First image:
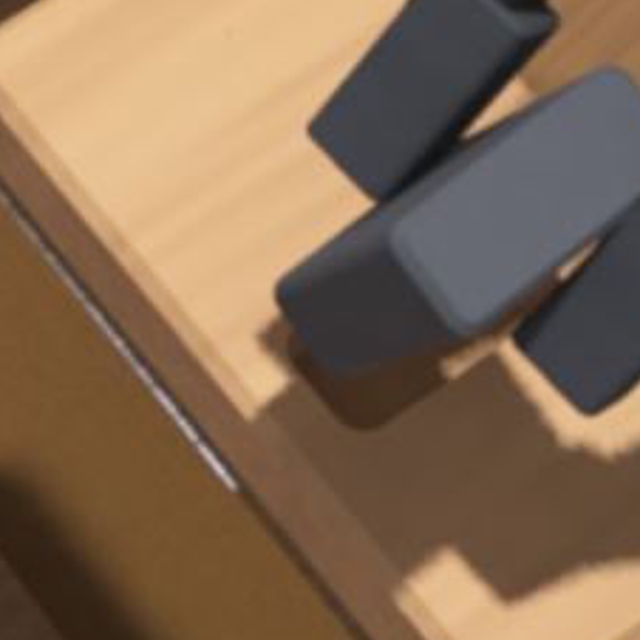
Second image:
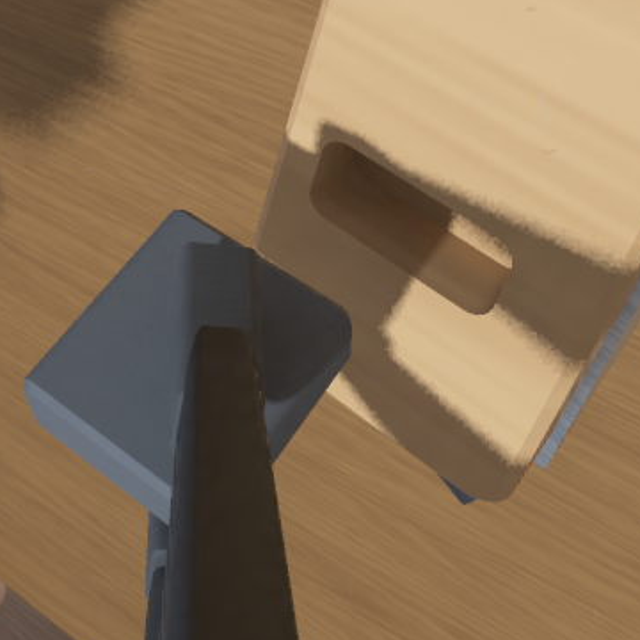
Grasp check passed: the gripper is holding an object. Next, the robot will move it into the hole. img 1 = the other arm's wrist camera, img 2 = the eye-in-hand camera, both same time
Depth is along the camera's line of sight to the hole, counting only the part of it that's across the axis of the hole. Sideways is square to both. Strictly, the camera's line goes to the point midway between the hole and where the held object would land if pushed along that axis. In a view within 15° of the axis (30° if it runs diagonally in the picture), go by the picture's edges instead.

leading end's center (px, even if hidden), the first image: [400, 258]
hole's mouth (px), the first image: [425, 317]
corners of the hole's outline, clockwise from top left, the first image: [272, 341], [489, 195], [577, 292], [357, 443]
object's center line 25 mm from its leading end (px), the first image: [526, 204]
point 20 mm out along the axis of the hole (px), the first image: [467, 232]
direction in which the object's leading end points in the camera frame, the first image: [-0.16, 0.14, 0.98]
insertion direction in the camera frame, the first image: [0.05, 0.38, 0.92]
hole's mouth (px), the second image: [405, 227]
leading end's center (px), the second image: [263, 277]
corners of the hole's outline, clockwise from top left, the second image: [327, 132], [519, 251], [485, 324], [304, 205]
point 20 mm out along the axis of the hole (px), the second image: [323, 309]
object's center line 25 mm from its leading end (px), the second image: [130, 443]
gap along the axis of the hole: 22.1 mm
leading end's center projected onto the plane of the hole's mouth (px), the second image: [358, 190]
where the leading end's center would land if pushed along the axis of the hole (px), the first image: [359, 349]
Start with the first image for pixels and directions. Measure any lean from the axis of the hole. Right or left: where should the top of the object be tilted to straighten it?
left
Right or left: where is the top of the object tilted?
right
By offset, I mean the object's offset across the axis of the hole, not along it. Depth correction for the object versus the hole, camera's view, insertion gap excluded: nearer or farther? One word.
farther
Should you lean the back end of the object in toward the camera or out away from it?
away
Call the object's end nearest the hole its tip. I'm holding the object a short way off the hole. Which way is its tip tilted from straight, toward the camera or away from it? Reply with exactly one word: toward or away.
away
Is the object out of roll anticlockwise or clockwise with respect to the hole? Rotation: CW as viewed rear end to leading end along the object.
anticlockwise
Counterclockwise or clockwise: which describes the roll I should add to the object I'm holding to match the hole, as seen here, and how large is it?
Clockwise, 4°.
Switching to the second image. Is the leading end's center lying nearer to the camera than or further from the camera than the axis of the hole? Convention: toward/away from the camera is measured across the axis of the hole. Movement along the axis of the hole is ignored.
further
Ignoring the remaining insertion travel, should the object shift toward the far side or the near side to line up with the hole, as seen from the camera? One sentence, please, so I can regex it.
It should shift toward the near side.
